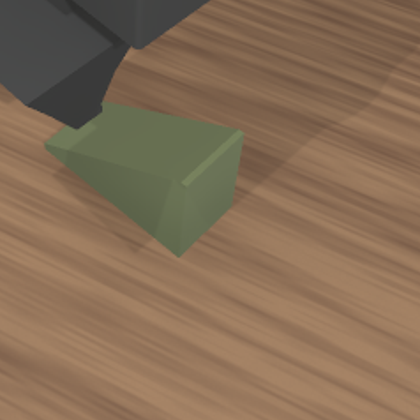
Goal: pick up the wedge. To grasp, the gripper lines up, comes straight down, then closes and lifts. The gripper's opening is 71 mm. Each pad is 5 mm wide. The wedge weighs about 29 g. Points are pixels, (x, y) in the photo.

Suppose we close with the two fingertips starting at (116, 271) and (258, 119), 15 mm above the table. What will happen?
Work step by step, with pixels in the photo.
Way in: clear.
The fingers overlap it by 23 mm from their tips.
Width at the pads: 25 mm
Once gripped, the pads press on it head-on.
Weight: about 29 g
Center of mass: (156, 168), 14 mm horizontally from the middle of where it's gripped
The pads can hold that.
Answer: It's held firmly, and lifts cleanly.
